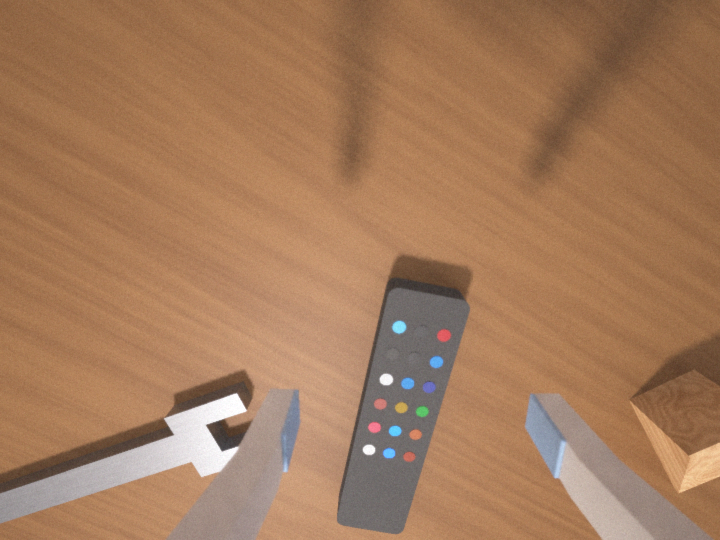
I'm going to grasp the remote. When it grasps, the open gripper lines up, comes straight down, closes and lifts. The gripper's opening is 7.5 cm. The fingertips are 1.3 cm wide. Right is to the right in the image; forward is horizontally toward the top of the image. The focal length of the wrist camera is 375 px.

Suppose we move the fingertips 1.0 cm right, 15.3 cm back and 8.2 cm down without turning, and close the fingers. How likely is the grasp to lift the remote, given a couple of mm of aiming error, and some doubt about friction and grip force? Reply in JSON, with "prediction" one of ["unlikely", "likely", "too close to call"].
{"prediction": "unlikely"}
